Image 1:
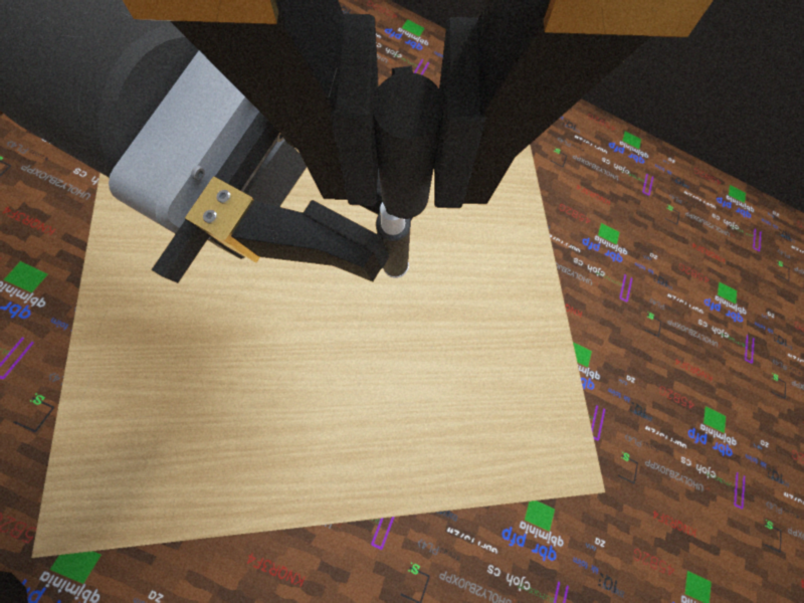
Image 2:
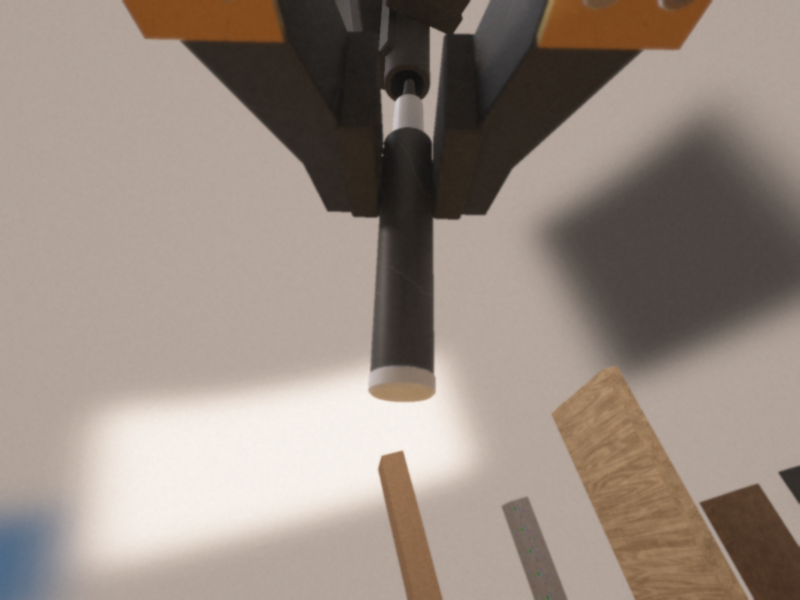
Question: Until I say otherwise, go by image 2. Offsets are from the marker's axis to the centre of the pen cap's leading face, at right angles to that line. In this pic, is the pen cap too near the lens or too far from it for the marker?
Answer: Too far
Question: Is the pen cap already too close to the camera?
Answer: No
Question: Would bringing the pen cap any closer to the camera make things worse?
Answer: No
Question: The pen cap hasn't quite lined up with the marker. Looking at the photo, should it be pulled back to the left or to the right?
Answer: It should be pulled back to the right.
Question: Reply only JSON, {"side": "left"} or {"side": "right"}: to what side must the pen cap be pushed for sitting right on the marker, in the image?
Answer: {"side": "right"}
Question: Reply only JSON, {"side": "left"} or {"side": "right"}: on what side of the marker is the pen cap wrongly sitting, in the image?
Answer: {"side": "left"}
